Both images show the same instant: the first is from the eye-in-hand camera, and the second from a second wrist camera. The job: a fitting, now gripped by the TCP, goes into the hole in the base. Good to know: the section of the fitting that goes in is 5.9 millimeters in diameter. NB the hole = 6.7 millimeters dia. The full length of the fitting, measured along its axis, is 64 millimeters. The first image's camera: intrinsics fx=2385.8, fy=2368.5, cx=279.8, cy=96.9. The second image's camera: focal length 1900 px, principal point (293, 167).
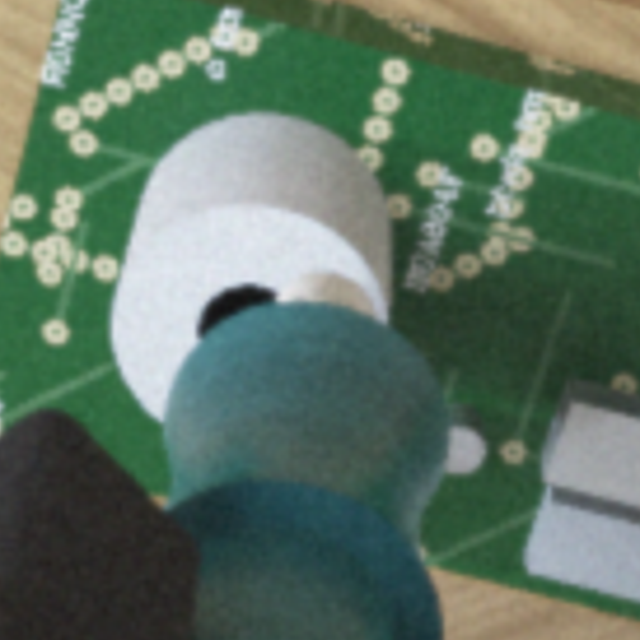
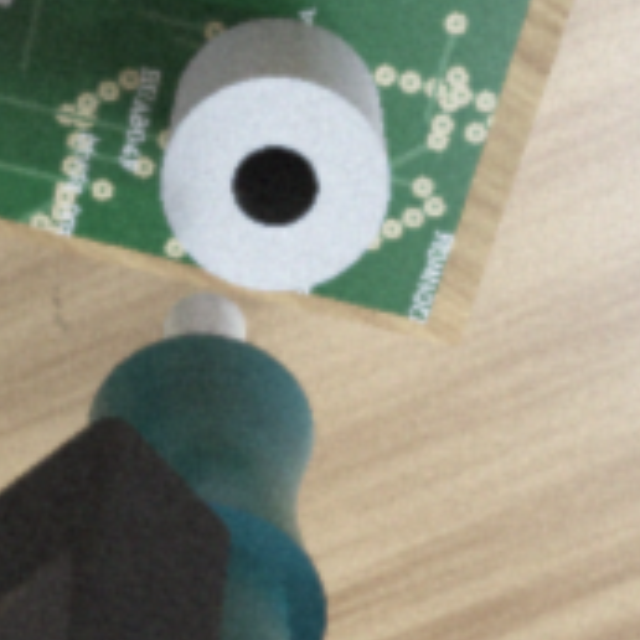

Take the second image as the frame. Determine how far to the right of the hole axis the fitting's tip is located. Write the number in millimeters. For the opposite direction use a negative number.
-4.5
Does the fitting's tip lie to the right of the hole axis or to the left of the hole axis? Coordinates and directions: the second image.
left
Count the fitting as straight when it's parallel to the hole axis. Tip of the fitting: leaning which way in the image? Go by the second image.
Left
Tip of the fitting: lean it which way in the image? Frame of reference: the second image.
Right
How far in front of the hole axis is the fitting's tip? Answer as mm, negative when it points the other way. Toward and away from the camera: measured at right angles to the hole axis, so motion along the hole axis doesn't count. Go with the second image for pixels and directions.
-6.9
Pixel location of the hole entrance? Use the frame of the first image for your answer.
(250, 331)
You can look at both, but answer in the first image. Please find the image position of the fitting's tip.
(324, 315)
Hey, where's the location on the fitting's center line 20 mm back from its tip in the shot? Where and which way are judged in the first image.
(298, 479)
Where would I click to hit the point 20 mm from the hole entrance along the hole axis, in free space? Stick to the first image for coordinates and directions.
(226, 494)
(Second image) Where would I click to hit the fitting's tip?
(204, 327)
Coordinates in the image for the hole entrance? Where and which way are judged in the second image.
(275, 186)
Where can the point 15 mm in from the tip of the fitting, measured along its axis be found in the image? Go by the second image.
(200, 437)
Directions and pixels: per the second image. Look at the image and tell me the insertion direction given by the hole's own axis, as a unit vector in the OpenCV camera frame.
[0.00, -0.36, 0.93]
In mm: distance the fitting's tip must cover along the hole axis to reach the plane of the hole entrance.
10.9 mm
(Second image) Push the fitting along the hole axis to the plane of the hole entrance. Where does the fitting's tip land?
(210, 266)
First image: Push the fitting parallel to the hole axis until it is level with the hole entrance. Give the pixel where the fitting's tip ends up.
(330, 238)
